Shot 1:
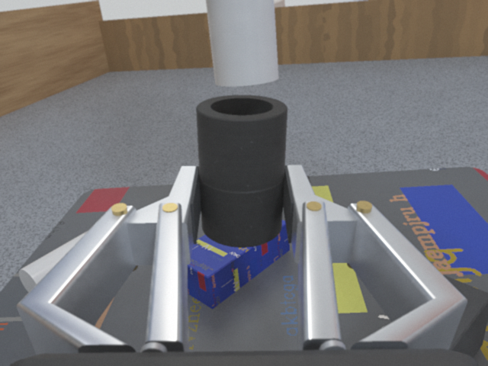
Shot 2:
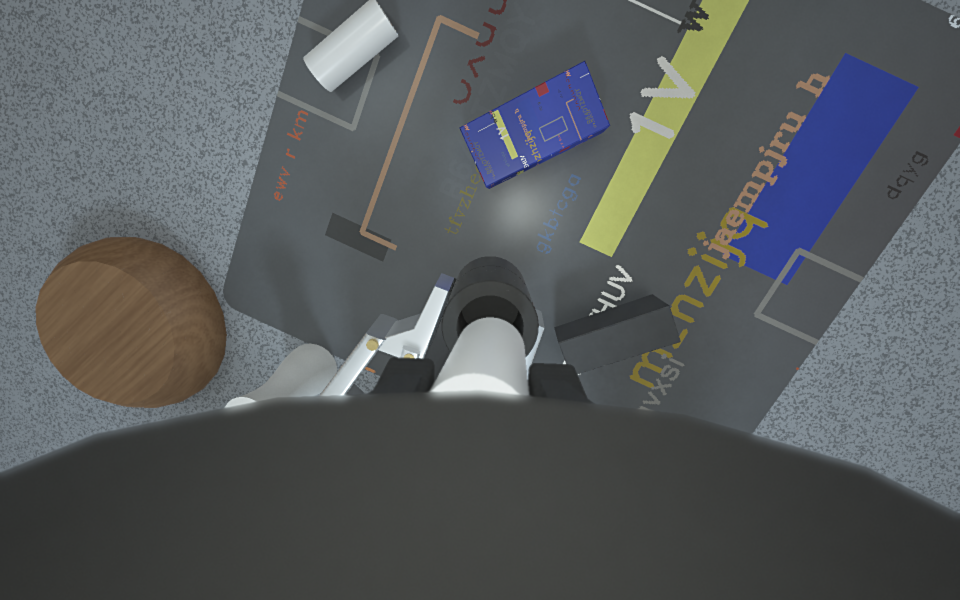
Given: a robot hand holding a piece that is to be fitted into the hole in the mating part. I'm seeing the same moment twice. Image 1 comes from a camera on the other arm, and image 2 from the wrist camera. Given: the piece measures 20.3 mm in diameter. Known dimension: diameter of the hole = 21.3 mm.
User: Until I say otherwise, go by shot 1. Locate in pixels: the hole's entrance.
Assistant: (241, 106)
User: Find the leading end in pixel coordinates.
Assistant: (246, 80)
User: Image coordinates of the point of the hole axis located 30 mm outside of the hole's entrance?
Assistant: (241, 10)
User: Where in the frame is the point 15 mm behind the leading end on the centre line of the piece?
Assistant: (242, 31)
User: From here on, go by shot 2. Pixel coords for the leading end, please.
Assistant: (490, 350)
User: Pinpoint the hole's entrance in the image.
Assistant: (490, 327)
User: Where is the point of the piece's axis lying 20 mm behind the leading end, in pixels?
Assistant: (485, 373)
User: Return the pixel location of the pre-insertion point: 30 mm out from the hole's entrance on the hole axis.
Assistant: (490, 368)
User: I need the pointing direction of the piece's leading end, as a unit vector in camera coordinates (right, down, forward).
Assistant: [0.08, -0.17, 0.98]
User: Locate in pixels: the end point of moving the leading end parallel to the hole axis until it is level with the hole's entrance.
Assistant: (490, 339)
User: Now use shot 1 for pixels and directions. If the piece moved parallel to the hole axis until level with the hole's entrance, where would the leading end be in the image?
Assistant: (246, 109)
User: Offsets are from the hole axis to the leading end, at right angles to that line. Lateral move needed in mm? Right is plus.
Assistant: -1.6 mm
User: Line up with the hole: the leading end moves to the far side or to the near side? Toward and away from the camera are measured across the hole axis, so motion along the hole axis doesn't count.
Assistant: Far side
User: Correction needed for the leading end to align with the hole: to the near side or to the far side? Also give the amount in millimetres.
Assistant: Far side, 3.6 mm
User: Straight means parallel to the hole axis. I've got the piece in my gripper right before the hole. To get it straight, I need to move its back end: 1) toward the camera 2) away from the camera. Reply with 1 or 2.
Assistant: 1
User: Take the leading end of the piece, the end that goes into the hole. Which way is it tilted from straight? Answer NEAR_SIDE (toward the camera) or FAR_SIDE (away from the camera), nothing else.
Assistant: NEAR_SIDE
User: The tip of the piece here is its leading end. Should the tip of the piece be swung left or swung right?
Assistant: It should be swung left.
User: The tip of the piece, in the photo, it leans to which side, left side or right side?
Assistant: right
